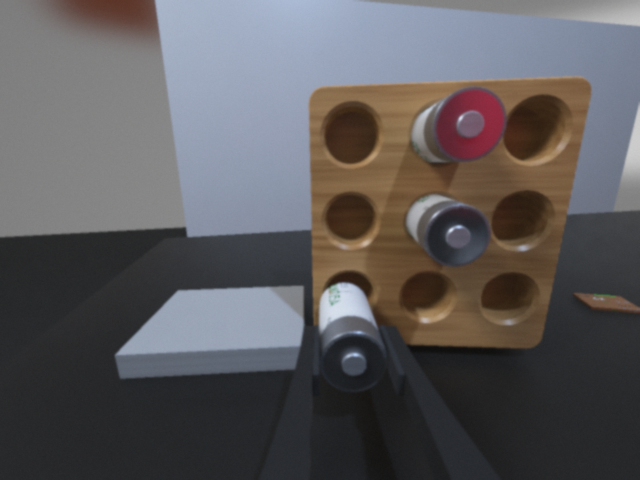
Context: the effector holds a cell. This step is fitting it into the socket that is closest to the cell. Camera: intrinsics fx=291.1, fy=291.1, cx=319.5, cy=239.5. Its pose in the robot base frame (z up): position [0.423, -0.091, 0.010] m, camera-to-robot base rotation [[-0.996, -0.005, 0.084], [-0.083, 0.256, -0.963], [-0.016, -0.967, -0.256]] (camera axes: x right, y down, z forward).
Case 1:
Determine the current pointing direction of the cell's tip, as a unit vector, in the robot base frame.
[0.08, -1.00, -0.03]
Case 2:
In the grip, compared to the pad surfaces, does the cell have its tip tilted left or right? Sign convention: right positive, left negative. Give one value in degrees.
0
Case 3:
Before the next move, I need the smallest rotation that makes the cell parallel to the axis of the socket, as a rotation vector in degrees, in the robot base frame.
[-2, 0, -5]
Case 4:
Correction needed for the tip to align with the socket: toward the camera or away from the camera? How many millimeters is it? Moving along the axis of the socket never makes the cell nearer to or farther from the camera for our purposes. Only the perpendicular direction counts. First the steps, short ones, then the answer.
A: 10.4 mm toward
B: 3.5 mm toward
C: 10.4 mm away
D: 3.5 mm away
Tip at (343, 305), socket at (349, 295)
Gap along the axis ≈ 4.1 mm
Pushed straight in, it lands at (343, 301)
Its miss has a component of 5.8 px away from the camera
Scale that way ≈ 1.64 px/mm
Offset = 5.8 / 1.64 = 3.5 mm
So: B
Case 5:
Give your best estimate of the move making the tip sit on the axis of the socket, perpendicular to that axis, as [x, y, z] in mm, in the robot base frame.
[-3.5, 0.0, 3.6]
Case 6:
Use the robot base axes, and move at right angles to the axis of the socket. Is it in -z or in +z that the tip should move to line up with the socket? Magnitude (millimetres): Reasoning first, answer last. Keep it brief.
Move right ≈ 3.6 mm, along [-1.00, 0.00, 0.02]
Move away from the camera ≈ -3.6 mm, along [-0.02, 0.00, -1.00]
z: 3.6 × 0.02 + -3.6 × -1.0 = 3.7 mm
So: +z, 3.7 mm
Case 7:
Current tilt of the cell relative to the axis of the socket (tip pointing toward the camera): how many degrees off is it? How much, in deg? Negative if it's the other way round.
-2
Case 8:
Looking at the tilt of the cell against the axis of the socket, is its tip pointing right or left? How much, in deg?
Left, 5°
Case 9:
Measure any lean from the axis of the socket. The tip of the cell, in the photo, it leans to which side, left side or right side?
left
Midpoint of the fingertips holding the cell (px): (349, 333)
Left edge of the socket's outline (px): (325, 295)
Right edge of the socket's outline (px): (374, 296)
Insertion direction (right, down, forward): [0.08, -0.26, 0.96]
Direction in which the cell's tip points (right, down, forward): [0.00, -0.22, 0.97]
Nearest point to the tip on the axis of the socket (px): (350, 299)
